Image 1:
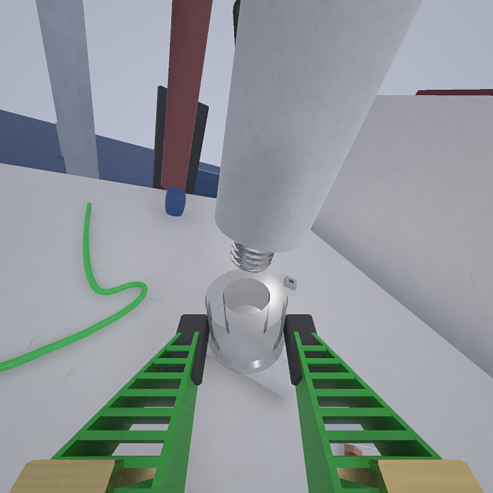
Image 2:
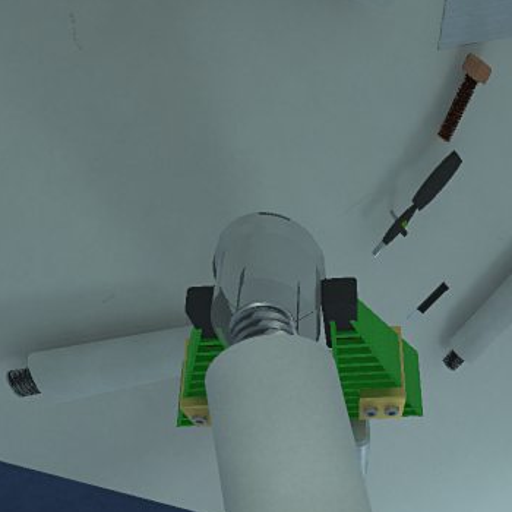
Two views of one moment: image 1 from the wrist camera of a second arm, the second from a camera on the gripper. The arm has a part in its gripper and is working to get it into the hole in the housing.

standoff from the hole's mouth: 9 mm
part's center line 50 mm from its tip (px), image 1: (301, 83)
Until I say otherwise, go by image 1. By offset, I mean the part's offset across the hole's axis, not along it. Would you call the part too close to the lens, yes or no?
No
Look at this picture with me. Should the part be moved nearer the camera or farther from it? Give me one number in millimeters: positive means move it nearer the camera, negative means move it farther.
+9 mm
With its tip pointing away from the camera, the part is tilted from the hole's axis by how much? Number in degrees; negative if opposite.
6
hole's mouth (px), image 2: (266, 327)
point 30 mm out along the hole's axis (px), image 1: (246, 217)
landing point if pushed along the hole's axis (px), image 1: (249, 276)
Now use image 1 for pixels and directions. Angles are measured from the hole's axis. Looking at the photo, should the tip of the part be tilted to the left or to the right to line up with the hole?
To the right.
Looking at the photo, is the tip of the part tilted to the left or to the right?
To the left.
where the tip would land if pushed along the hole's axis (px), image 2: (264, 297)
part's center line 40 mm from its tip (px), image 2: (292, 476)
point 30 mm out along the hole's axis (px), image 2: (259, 419)
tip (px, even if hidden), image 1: (250, 257)
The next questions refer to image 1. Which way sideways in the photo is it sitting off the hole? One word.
right
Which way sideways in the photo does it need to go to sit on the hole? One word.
left
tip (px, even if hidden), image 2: (261, 325)
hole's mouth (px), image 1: (246, 294)
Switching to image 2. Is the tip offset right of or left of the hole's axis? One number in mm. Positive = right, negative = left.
-1
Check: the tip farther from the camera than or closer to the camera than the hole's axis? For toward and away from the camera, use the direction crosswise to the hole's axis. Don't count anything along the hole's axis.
closer
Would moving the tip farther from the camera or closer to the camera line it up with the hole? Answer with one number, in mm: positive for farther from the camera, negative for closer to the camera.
9
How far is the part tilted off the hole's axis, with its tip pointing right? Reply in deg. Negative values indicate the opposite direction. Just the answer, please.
-13
